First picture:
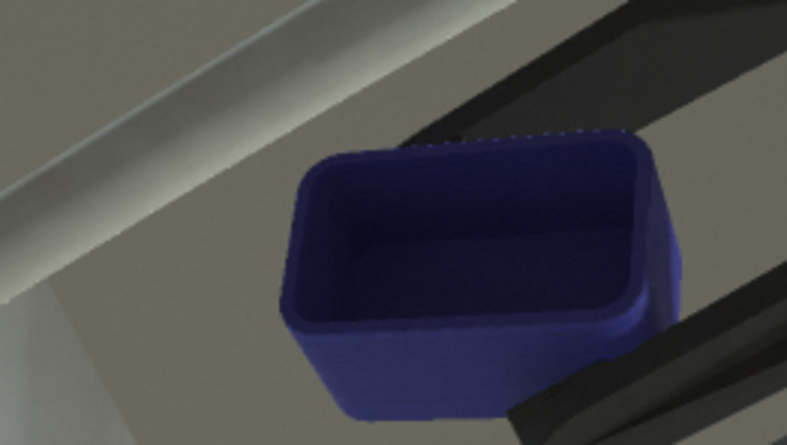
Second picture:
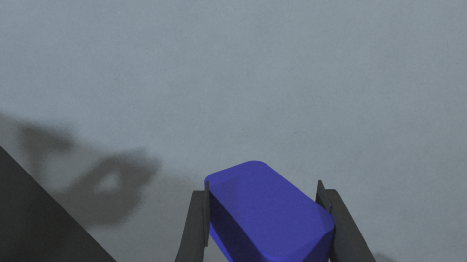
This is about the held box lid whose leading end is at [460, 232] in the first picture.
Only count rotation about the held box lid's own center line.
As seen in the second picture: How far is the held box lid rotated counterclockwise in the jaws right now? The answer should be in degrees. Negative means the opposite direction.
31
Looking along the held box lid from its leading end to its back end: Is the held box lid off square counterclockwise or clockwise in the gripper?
Clockwise
